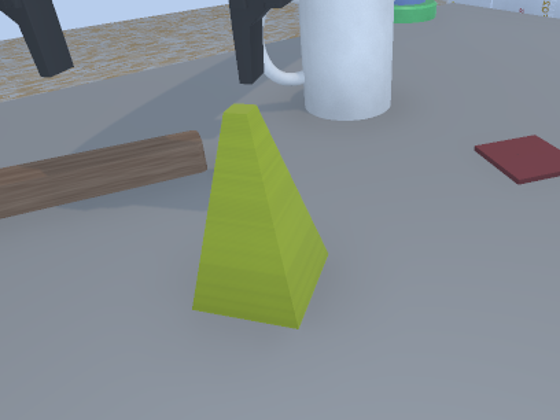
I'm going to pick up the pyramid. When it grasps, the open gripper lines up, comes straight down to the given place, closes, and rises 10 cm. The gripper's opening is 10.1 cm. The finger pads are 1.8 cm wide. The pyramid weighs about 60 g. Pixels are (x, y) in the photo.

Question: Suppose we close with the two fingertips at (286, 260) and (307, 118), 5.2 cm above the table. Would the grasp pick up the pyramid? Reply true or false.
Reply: false
